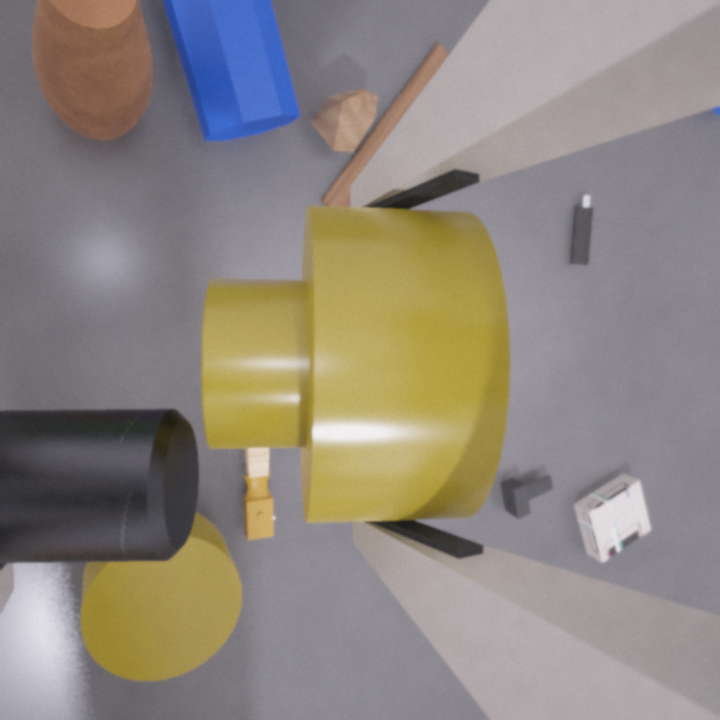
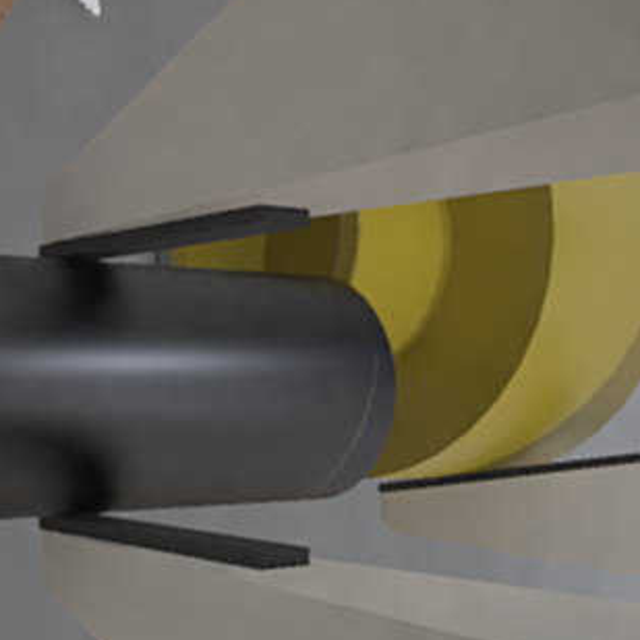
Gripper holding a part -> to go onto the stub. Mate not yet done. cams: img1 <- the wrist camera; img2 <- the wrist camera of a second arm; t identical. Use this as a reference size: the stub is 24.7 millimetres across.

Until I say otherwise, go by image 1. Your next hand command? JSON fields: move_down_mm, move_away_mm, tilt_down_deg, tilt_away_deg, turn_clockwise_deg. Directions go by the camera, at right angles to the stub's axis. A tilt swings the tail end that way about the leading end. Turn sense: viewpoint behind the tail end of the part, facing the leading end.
{"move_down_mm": 20.8, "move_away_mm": -9.0, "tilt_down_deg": 0, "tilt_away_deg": -7, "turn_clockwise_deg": 0}
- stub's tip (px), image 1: (183,482)
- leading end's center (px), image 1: (211,363)
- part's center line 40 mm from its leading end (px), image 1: (423,364)
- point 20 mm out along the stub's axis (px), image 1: (303,481)
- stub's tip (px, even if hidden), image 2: (324,387)
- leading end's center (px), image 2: (257,241)
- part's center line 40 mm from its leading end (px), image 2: (452,272)
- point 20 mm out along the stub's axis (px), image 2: (448,387)
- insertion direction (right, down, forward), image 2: [-0.84, 0.00, -0.54]
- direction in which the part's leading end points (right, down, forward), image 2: [-0.78, -0.04, -0.63]
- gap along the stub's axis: 2.4 mm
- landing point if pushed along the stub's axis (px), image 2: (242,240)
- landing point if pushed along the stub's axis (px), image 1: (198,363)
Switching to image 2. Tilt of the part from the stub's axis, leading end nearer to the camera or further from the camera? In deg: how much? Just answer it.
nearer, 6°
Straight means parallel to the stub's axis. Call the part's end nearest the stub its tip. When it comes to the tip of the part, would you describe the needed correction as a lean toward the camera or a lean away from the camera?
Away
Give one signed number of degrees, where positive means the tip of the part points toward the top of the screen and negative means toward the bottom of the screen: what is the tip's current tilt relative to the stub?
3
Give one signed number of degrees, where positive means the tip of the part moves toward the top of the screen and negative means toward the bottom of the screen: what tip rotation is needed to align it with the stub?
-3
